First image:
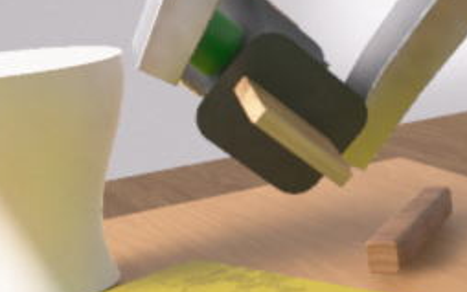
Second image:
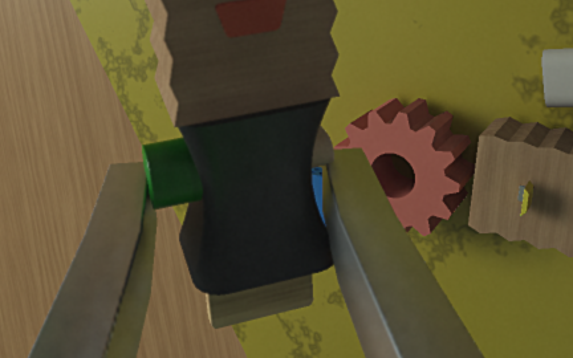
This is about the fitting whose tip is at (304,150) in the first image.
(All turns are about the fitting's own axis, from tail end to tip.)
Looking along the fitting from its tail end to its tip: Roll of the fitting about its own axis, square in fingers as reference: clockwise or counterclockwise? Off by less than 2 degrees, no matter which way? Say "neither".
counterclockwise

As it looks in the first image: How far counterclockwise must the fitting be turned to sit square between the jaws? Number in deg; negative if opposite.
+13

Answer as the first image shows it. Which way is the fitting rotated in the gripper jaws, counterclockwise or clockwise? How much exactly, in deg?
clockwise, 13 degrees

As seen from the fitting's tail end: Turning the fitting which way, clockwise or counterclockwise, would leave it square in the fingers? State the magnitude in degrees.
clockwise, 13 degrees
